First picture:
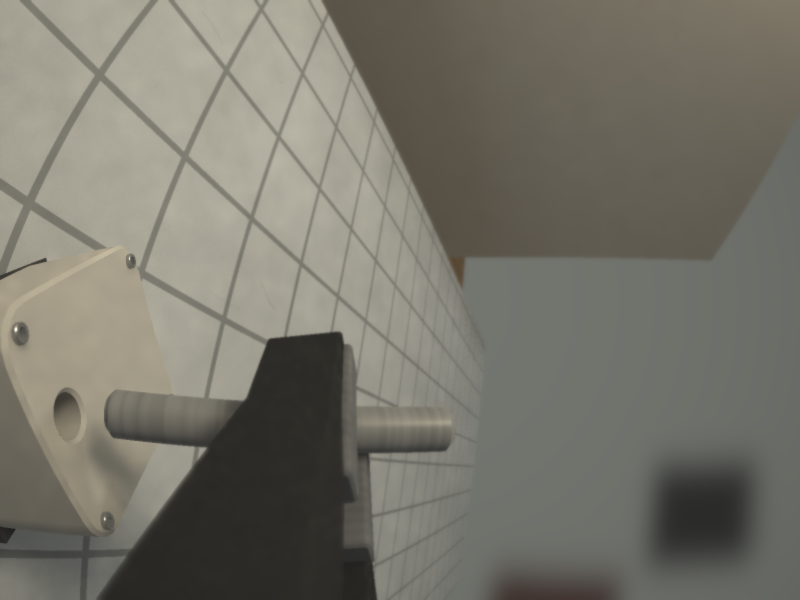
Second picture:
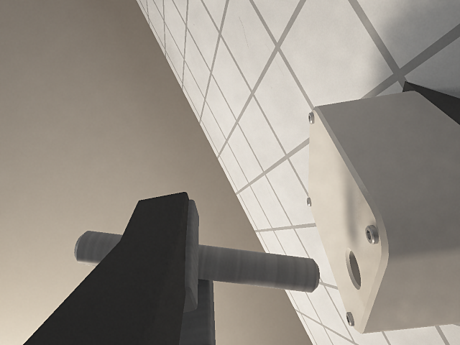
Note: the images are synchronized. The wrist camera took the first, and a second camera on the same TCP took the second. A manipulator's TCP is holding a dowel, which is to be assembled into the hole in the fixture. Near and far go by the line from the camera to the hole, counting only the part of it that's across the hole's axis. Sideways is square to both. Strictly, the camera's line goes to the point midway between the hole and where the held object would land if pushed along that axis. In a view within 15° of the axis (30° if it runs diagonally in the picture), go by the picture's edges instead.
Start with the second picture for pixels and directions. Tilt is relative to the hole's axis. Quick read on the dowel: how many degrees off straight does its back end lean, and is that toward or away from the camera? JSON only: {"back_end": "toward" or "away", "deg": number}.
{"back_end": "toward", "deg": 10}
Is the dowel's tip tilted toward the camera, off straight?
No.
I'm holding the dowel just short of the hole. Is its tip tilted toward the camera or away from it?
Away from the camera.
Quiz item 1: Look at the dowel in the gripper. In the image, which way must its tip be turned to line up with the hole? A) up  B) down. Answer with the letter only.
A
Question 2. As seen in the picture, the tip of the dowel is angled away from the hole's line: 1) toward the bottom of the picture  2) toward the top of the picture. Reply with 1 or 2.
1
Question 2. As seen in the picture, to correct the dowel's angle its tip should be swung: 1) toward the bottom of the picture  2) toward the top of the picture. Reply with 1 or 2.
2
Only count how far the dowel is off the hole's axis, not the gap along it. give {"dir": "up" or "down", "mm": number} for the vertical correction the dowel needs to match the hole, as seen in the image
{"dir": "up", "mm": 1}
